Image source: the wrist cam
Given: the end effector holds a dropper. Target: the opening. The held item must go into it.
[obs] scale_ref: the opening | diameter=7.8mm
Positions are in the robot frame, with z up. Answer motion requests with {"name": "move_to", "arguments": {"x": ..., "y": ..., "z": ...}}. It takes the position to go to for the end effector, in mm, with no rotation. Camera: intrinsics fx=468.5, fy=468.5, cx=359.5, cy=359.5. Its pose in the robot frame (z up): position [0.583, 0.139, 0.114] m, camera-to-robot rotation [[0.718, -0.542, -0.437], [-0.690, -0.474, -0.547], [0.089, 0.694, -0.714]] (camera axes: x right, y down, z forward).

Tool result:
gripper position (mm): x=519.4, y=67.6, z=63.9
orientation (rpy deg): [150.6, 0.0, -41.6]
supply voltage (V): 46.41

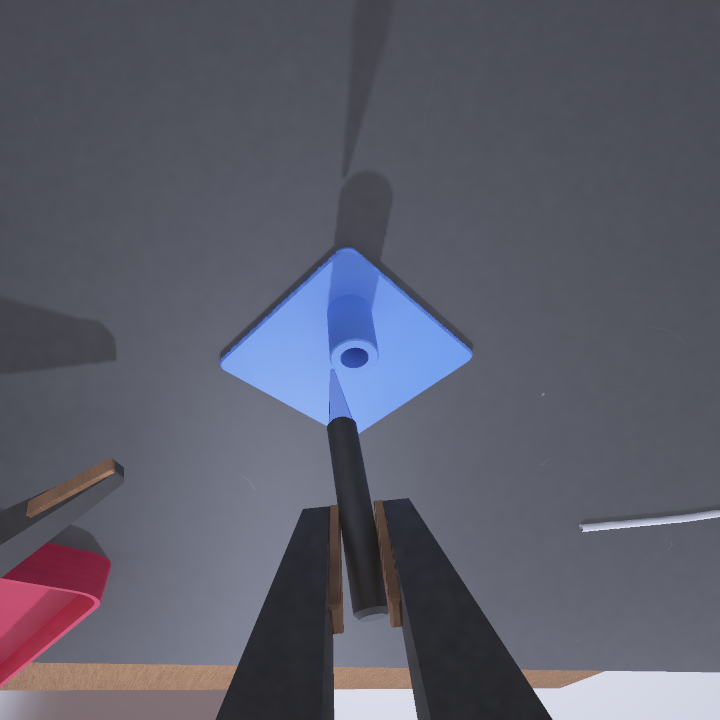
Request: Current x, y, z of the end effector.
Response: x=519.4, y=67.6, z=63.9

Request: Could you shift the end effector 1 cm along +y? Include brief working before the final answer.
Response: Now at x=519.4, y=67.6, z=63.9
Move by x=0.0, y=10.0, z=0.0
x: 519.4 + 0.0 = 519.4
y: 67.6 + 10.0 = 77.6
z: 63.9 + 0.0 = 63.9
=> {"name": "move_to", "arguments": {"x": 519.4, "y": 77.6, "z": 63.9}}

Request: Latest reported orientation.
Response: [150.6, 0.0, -41.6]

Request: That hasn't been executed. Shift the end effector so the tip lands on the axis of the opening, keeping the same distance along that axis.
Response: {"name": "move_to", "arguments": {"x": 524.2, "y": 63.6, "z": 63.9}}
